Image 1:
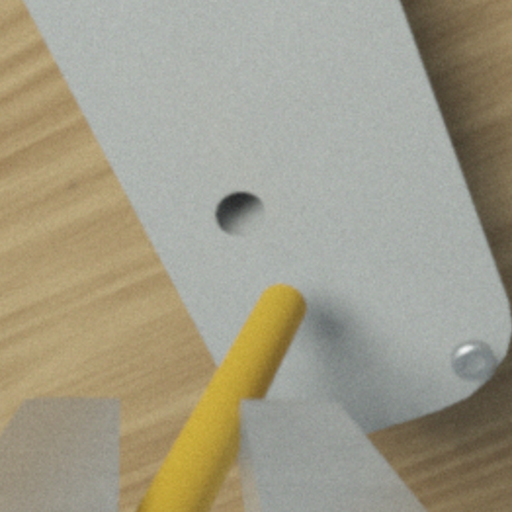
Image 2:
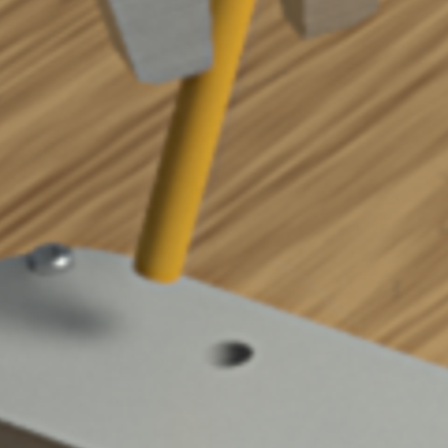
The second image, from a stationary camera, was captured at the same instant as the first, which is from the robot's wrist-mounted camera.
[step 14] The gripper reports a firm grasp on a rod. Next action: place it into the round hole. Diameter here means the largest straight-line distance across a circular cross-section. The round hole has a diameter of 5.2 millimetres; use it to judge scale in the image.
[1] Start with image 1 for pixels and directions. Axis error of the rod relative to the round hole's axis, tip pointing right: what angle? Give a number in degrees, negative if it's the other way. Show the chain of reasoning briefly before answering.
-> Tip at (282, 306)
30 mm back along its center line: (199, 461)
If it were straight, that would be at (305, 507)
The difference has a component of 100.7 px left
At about 12.83 px/mm, that's 100.7 / 12.83 = 7.8 mm
Its tail end leans asin(7.8 / 30) = 15° that way, so its tip points right
=> 15
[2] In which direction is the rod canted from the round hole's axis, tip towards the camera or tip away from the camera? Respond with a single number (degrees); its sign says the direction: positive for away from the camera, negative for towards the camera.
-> 9
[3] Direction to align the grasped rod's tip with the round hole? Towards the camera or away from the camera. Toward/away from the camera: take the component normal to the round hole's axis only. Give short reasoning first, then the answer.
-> Image 1: tip at (282, 306), round hole at (240, 214)
Image 2: tip at (155, 270), round hole at (226, 354)
Let g be the gap along the axis, d the offset away from image 1's camera, and s the offset to the right in image 1
s ≈ 3.4 mm
In image 1 it looks 9.4 mm out along the axis: 0.46 g + 0.89 d - 0.03 s = 9.4
In image 2 it looks 8.7 mm out along the axis: 0.87 g + 0.43 d - 0.25 s = 8.7
Solving: g = 7.7 mm, d = 6.7 mm
=> towards
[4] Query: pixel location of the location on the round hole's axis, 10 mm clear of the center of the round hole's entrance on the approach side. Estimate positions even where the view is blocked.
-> (243, 263)
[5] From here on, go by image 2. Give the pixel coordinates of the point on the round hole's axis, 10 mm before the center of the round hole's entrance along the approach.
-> (220, 265)
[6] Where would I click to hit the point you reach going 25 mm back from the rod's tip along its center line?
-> (216, 47)
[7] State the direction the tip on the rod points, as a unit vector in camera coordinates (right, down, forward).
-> [-0.28, 0.86, 0.42]
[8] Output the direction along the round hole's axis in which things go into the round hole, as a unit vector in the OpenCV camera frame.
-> [0.02, 0.88, 0.48]
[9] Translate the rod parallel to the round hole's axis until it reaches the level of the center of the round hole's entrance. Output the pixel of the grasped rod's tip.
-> (161, 338)
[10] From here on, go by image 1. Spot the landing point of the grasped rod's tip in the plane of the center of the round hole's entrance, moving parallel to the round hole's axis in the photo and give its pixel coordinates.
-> (278, 267)
